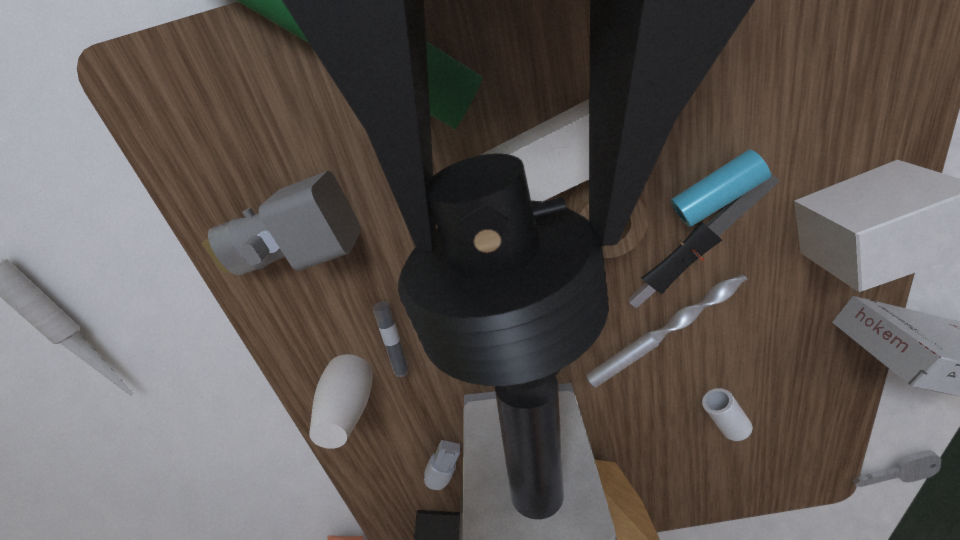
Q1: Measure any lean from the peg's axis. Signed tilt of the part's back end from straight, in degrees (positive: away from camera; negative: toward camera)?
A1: -7°
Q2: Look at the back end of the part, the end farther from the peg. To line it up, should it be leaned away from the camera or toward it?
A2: Away
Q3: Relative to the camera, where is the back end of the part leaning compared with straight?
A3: Toward the camera
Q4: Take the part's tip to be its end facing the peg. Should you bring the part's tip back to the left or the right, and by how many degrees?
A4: The left, 7°
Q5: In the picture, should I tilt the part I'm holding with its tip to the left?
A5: Yes
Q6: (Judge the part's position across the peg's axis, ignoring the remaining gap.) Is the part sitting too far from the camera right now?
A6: No
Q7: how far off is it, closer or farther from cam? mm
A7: closer, 2 mm
